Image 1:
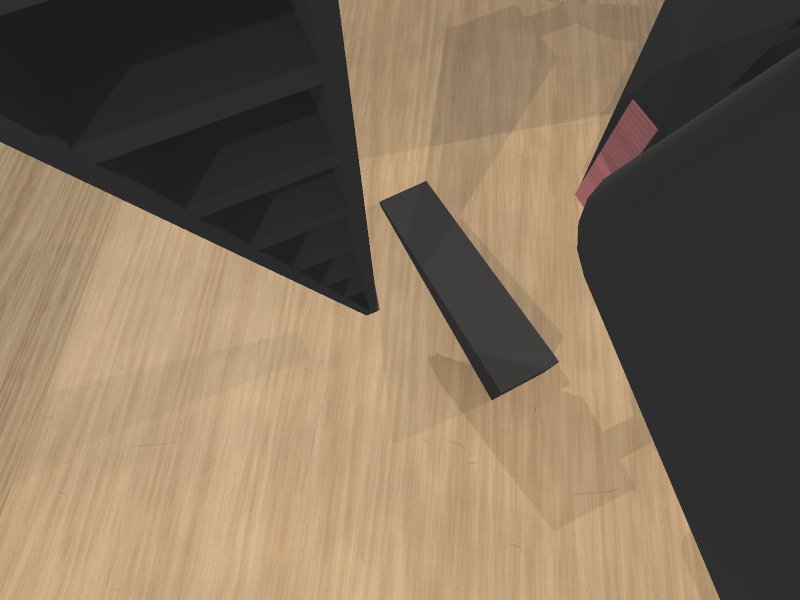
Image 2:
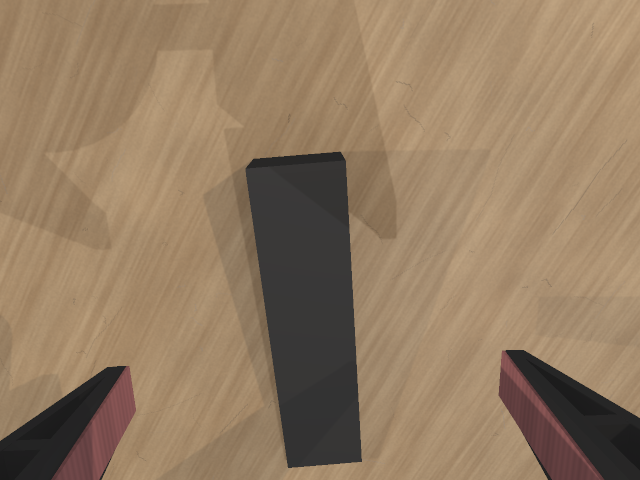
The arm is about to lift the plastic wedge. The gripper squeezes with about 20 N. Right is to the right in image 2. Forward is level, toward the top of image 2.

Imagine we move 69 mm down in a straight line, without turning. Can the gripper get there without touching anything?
No.
